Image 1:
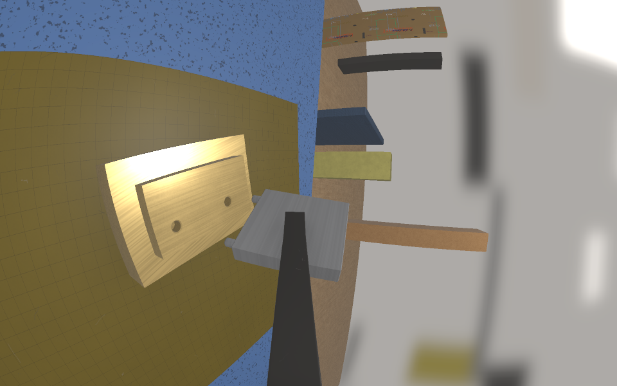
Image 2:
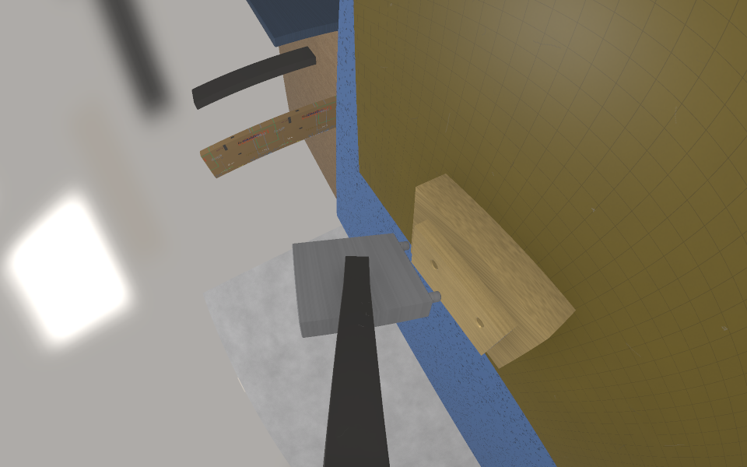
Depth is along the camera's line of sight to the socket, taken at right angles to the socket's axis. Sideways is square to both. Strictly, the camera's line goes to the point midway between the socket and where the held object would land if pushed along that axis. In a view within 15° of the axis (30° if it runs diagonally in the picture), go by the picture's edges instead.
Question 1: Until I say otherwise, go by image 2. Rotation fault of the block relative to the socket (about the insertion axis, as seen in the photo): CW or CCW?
CCW
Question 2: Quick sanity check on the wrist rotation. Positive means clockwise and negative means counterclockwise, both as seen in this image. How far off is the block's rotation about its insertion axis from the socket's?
-16°
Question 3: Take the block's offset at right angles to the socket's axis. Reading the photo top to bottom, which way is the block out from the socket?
Toward the top
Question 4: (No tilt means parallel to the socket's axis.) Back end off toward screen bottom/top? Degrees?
Toward screen top, 19°
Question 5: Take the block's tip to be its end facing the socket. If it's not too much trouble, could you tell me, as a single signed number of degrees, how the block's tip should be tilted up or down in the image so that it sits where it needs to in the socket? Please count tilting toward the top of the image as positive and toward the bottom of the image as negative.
+19°
